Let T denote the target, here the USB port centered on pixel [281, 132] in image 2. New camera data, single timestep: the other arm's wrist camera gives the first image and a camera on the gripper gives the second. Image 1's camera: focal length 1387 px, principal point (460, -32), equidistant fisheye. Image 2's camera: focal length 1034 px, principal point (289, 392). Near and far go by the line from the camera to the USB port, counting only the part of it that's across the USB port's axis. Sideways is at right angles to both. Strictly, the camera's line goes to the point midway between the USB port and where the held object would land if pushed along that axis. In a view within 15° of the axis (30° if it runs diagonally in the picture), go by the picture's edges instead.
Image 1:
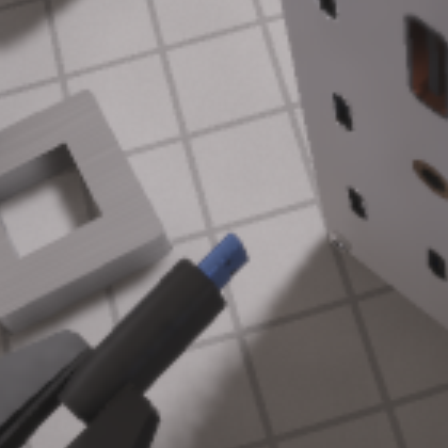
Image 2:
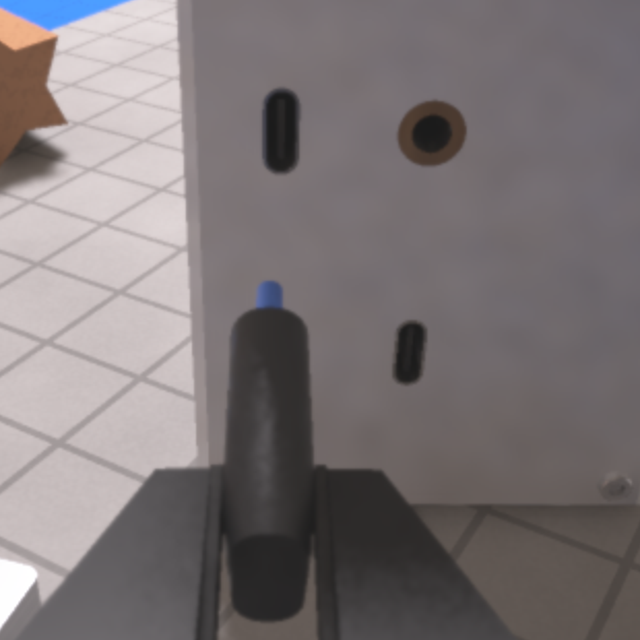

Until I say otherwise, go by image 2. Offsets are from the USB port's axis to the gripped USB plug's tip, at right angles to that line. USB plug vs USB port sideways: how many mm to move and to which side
1.2 mm, right
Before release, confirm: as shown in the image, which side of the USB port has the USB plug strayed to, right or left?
Left
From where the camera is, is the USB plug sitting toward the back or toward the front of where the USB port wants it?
back
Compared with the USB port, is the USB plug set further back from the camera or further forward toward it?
Further back
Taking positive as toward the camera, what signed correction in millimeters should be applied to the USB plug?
+9.9 mm
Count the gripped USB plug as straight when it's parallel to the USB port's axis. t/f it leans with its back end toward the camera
false
